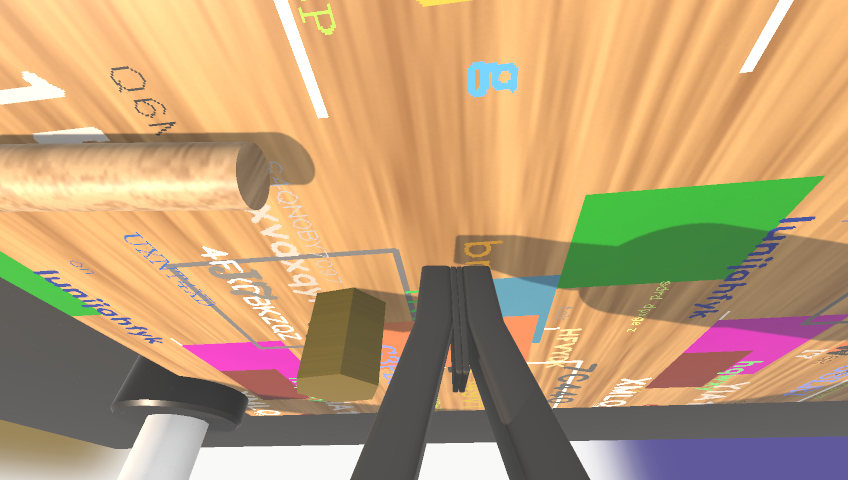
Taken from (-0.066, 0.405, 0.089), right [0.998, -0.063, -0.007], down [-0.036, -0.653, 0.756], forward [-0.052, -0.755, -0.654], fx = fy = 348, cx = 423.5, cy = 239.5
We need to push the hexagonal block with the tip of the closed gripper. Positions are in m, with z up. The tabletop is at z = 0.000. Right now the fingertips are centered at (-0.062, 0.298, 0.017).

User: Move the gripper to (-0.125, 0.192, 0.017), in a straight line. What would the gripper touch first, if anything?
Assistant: The hexagonal block

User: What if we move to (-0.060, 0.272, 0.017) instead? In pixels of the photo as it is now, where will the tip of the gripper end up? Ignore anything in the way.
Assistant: (460, 316)

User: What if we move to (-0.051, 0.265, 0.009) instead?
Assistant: (477, 306)
